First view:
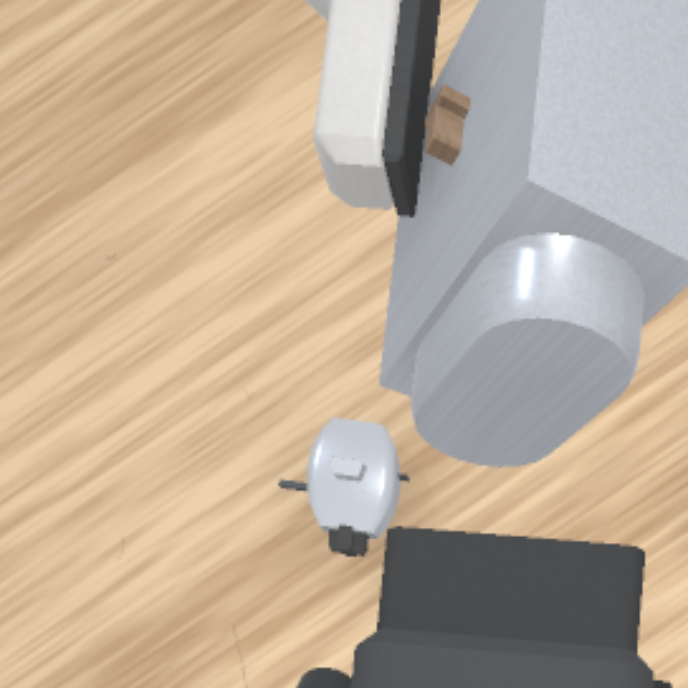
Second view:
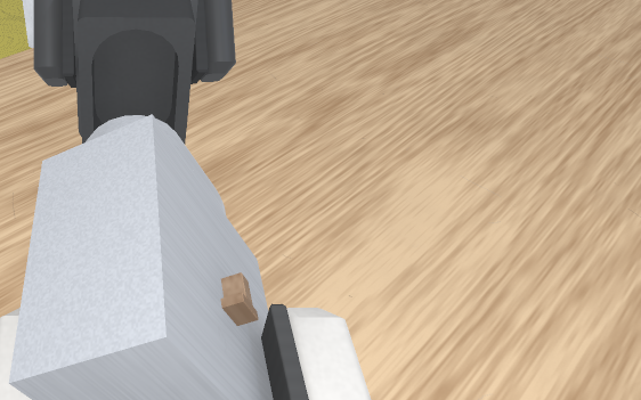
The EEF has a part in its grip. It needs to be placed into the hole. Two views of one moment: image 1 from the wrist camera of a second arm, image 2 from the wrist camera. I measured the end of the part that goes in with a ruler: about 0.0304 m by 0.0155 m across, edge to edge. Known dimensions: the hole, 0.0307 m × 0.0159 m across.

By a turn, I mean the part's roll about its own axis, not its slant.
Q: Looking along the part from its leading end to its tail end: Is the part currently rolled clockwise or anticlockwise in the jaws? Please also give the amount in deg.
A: 30.2° clockwise
